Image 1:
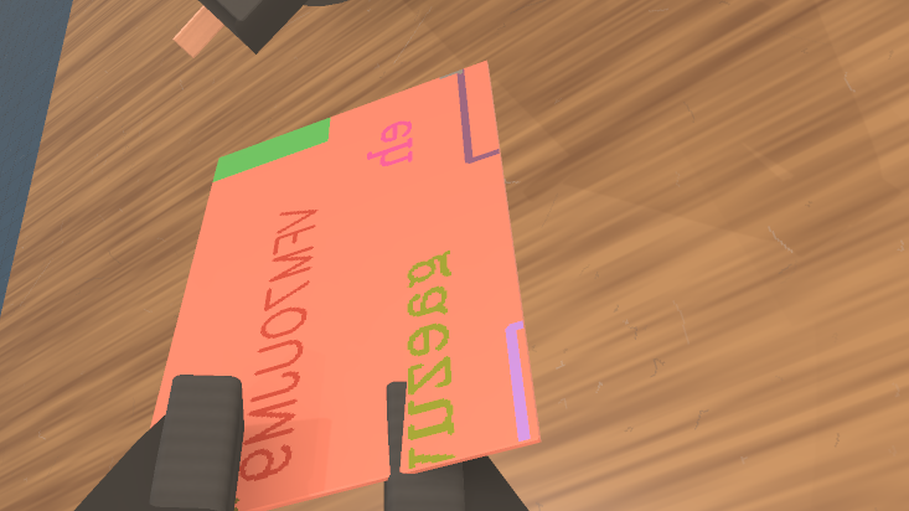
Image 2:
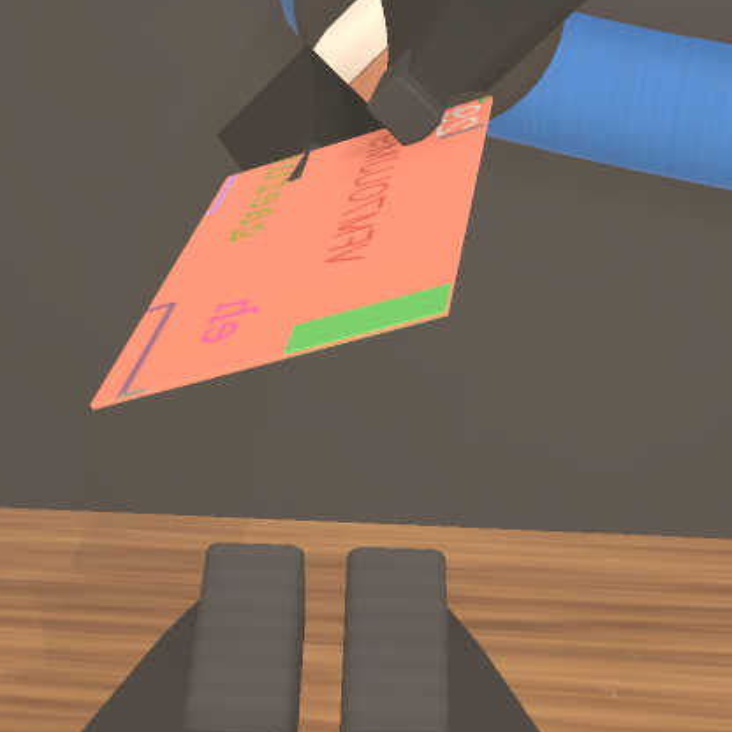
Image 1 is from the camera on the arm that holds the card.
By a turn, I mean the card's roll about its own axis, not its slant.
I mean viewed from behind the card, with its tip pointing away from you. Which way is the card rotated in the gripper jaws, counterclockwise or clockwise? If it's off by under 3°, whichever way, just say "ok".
counterclockwise
